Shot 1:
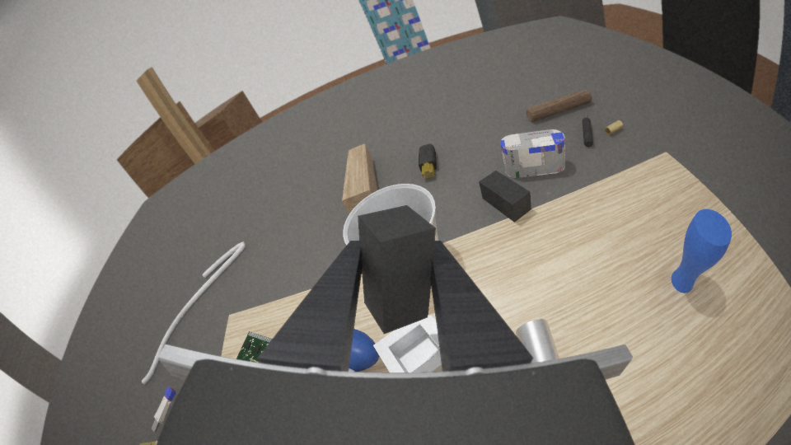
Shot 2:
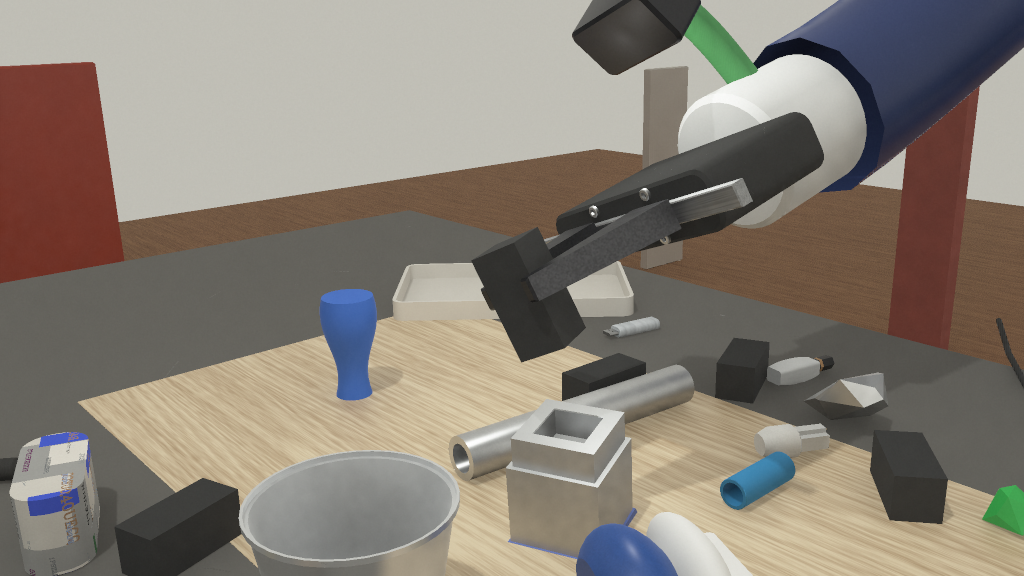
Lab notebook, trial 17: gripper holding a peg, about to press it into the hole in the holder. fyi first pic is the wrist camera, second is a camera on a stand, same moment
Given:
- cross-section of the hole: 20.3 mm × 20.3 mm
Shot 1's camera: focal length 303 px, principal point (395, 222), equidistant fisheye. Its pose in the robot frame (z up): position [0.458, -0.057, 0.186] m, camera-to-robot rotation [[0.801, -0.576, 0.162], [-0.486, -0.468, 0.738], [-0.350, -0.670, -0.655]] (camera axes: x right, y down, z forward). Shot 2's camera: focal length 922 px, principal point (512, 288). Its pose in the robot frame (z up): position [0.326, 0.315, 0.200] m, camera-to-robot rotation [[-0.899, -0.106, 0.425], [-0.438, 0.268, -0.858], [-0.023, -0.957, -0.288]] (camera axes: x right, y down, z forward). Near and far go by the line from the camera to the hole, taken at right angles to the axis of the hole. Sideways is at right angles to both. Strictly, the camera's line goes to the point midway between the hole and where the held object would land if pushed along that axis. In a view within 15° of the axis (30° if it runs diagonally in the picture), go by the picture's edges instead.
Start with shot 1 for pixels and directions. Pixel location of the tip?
(395, 310)

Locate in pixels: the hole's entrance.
(413, 348)

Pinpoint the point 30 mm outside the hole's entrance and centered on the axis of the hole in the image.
(389, 320)

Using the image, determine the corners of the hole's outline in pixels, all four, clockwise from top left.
(388, 346), (419, 323), (440, 349), (407, 374)

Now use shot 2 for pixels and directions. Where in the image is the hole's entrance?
(568, 425)

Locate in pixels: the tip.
(553, 344)

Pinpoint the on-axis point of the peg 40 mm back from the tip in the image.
(507, 249)

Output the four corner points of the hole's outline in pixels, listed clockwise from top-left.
(554, 408), (602, 417), (583, 442), (533, 433)

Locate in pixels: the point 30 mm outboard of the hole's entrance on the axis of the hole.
(565, 354)

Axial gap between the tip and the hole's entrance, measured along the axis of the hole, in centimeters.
3.3 cm

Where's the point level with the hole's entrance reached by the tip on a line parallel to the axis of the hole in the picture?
(557, 423)

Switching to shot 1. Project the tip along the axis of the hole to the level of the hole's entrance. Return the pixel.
(421, 343)

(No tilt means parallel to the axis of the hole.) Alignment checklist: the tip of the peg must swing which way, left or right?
right

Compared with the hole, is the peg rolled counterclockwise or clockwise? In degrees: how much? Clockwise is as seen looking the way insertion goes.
0°

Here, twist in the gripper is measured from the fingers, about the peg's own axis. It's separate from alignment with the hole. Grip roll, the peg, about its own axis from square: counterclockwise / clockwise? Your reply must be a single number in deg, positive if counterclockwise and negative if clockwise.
27

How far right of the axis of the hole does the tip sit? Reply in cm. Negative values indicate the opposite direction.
0.5
